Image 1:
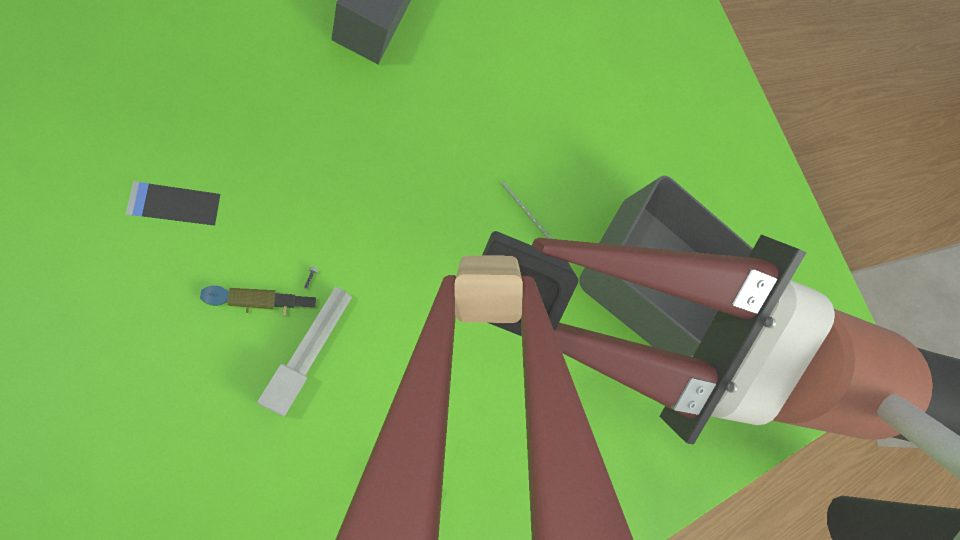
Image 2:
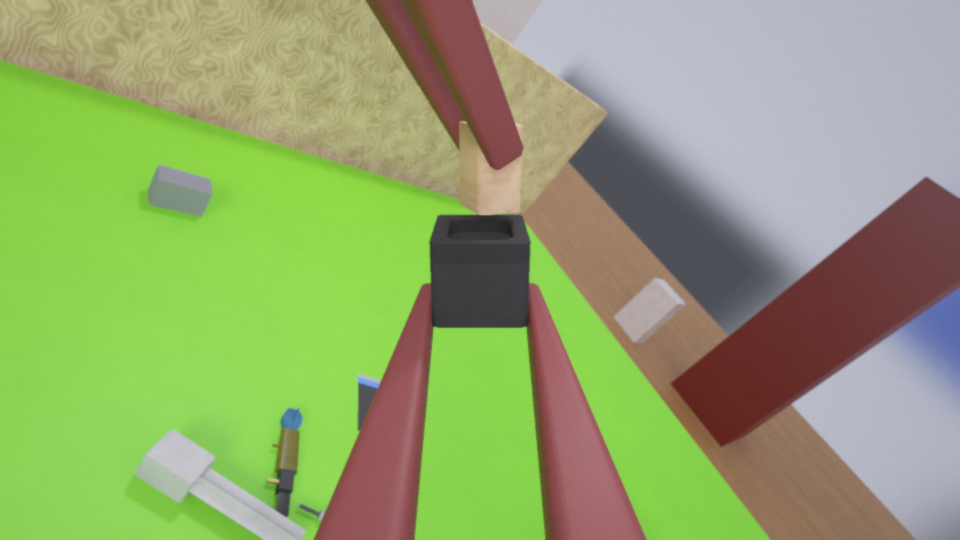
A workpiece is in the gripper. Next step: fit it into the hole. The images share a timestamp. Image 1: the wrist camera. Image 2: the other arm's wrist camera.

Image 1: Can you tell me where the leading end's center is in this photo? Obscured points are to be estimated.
[488, 276]

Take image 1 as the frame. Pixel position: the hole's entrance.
[520, 295]

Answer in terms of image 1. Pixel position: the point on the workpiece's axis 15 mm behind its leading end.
[488, 289]

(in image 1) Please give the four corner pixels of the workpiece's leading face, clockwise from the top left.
[459, 255], [518, 255], [517, 297], [459, 296]

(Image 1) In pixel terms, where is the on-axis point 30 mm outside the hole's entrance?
[526, 327]

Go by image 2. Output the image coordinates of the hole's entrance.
[480, 227]

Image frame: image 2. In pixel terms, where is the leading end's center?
[489, 206]

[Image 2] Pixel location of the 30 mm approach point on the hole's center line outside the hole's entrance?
[480, 118]

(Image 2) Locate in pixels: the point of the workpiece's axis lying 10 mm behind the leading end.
[489, 174]

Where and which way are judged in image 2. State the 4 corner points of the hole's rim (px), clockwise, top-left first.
[450, 217], [509, 217], [514, 239], [445, 239]

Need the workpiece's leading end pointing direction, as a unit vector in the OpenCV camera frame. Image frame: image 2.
[-0.01, 0.94, 0.34]

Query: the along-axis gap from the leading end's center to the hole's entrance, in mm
3.1

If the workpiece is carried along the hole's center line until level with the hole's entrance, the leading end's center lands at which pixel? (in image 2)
[488, 216]

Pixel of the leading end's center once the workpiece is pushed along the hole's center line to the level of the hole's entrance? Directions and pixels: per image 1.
[488, 274]

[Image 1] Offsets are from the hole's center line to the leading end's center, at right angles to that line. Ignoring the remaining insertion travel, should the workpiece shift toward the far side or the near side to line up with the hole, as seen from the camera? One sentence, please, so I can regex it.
It should shift toward the far side.

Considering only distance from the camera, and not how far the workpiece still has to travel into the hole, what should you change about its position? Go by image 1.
Move it farther from the camera

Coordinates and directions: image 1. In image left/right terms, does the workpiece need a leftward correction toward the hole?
No

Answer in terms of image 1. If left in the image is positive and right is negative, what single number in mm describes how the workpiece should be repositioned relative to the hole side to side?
-10.0 mm

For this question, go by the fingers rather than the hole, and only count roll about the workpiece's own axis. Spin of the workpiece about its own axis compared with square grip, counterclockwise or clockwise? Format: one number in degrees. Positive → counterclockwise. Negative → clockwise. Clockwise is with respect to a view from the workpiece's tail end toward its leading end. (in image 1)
0

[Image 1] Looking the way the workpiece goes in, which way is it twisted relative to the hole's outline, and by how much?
Counterclockwise, 22°
